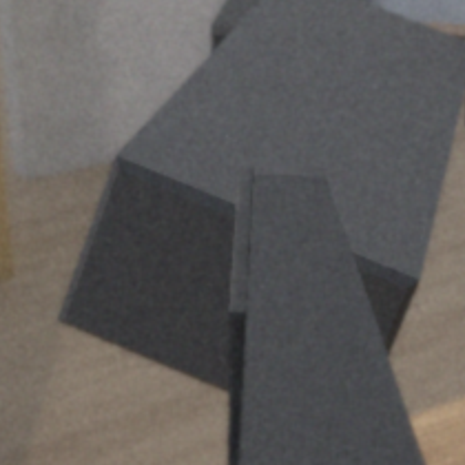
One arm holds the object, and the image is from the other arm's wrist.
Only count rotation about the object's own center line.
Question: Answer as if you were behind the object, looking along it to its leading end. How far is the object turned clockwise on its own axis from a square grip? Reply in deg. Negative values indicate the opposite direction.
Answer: -19
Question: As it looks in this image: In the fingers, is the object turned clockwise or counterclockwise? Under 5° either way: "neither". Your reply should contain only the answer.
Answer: Clockwise
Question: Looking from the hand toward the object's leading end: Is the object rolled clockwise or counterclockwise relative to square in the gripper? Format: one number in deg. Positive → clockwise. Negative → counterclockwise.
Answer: -19
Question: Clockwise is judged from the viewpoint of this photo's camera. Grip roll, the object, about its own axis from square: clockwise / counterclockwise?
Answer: Clockwise
